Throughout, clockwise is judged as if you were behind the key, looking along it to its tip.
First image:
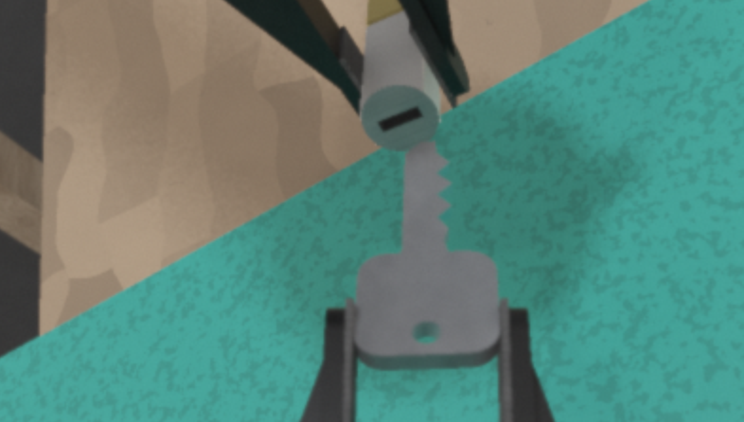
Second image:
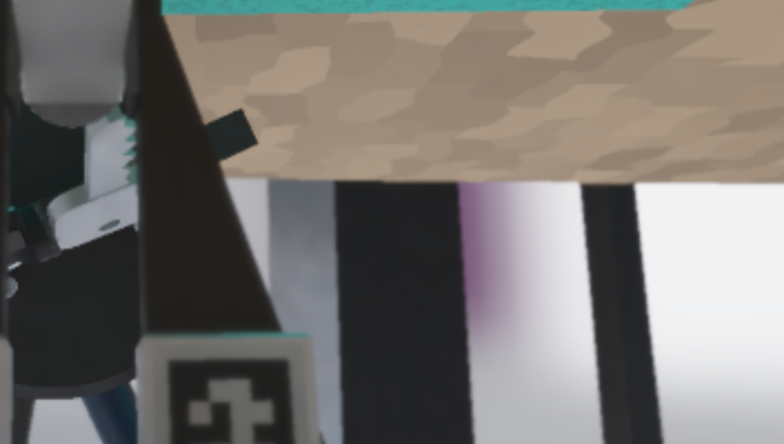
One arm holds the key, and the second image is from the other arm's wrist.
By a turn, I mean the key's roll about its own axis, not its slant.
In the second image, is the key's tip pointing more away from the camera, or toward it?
toward
